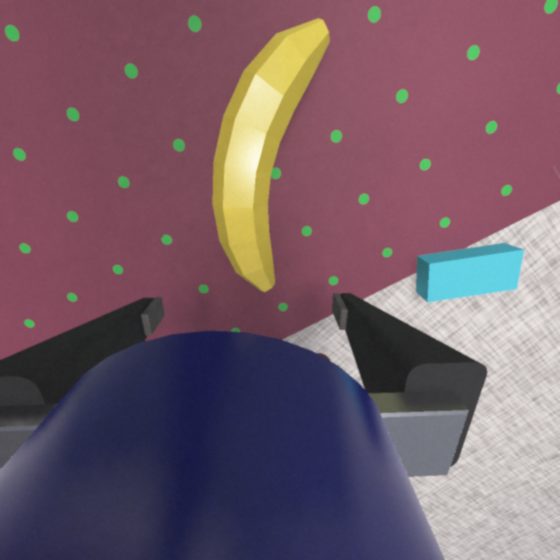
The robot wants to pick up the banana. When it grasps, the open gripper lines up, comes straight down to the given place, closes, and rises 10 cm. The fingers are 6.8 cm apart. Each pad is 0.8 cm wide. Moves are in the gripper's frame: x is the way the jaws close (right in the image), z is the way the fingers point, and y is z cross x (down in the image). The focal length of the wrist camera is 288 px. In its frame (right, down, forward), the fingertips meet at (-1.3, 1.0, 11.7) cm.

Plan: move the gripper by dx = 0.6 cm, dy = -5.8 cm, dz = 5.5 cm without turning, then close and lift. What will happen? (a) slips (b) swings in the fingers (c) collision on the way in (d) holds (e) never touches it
d

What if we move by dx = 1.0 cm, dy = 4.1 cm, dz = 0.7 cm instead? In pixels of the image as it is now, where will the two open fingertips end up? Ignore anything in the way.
(203, 374) and (344, 370)

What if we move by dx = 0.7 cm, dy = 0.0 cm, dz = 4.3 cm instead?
(203, 268) and (329, 266)
